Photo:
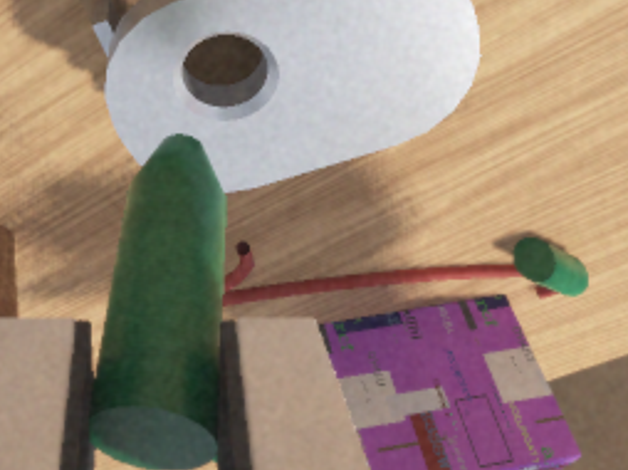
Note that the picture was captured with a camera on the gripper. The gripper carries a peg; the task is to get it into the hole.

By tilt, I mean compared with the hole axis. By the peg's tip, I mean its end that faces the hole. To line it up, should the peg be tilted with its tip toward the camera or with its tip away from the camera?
Tilt it 8.3° with its tip away from the camera.
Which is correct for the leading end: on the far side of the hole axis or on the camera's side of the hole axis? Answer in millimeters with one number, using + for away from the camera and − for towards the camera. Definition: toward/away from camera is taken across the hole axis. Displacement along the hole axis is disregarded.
+0.8
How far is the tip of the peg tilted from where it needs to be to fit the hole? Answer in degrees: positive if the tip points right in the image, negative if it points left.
+8.0°
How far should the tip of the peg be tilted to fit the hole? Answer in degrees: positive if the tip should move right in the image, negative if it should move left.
-8.0°
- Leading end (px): [182, 149]
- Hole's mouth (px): [225, 77]
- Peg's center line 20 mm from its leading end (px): [168, 277]
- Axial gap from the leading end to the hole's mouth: 15.9 mm
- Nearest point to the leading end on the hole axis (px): [235, 140]
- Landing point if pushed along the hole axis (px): [178, 85]
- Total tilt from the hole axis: 11.5 deg
